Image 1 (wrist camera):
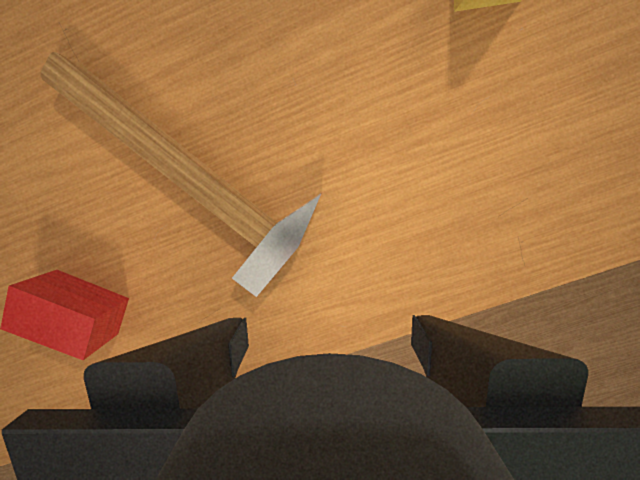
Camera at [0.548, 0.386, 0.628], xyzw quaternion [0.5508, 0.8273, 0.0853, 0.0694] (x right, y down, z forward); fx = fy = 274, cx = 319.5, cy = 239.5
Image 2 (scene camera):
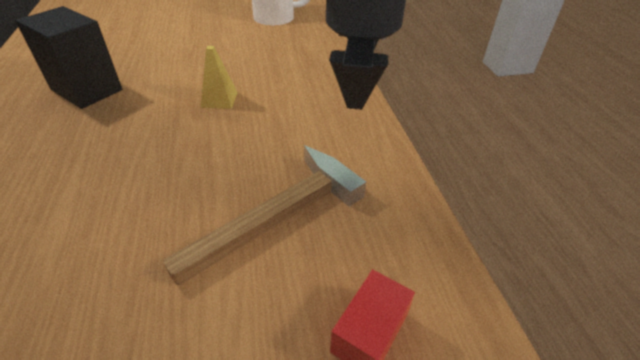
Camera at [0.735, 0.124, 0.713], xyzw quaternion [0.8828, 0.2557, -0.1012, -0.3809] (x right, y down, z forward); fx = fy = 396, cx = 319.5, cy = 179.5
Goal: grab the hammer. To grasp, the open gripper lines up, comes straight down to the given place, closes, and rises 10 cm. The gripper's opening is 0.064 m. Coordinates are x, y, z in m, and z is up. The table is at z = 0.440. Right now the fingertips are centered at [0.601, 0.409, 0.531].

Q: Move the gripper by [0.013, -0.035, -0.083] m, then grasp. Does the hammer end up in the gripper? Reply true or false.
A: true

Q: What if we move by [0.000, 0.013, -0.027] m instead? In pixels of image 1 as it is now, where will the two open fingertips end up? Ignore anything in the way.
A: [288, 312] and [419, 310]

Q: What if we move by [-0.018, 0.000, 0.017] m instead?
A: [250, 315] and [453, 312]

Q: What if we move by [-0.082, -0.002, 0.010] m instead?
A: [323, 117] and [545, 110]

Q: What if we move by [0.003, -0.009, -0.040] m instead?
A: [251, 289] and [371, 287]

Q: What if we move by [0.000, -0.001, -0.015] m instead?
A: [255, 312] and [399, 310]

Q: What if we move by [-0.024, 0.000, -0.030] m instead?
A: [281, 257] and [414, 254]

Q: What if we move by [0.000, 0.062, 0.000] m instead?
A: [389, 385] and [549, 384]

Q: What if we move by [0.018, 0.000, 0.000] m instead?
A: [233, 368] and [391, 366]
